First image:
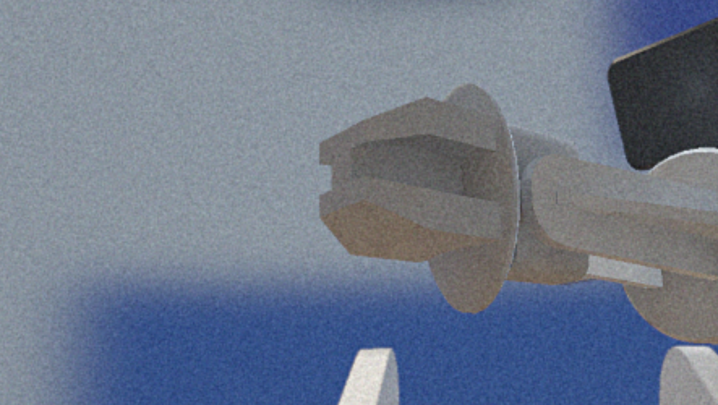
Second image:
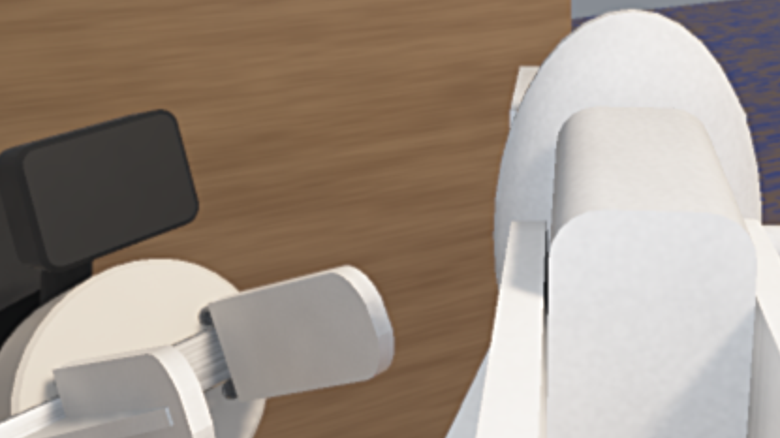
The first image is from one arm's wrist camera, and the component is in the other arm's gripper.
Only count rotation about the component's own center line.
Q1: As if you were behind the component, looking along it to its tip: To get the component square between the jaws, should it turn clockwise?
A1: no
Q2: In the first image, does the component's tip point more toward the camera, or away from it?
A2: toward
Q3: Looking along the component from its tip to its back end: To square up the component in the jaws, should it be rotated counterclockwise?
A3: no
